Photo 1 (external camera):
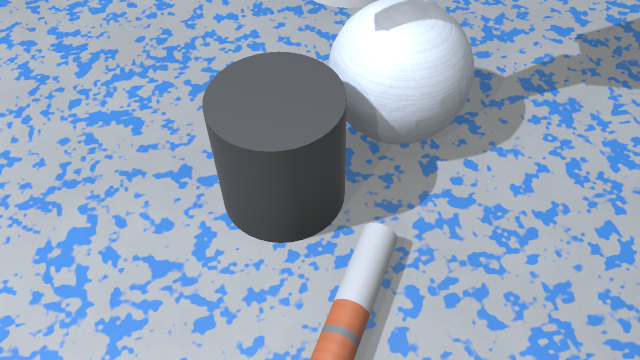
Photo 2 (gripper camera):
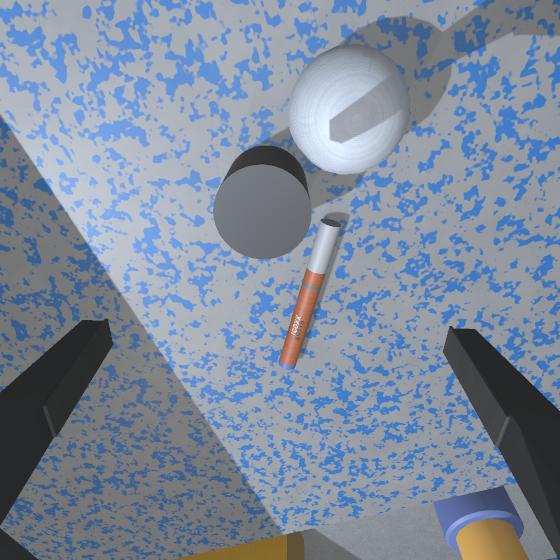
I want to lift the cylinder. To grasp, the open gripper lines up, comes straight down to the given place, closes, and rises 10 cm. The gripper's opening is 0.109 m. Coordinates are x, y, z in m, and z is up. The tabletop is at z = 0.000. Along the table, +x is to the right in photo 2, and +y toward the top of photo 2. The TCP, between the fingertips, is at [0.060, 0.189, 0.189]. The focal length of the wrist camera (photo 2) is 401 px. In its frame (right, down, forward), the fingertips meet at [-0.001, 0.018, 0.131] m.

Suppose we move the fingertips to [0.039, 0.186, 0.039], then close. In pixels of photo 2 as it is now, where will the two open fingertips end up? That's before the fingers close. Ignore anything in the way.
[167, 201] and [332, 205]

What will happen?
It's held firmly, and lifts cleanly.
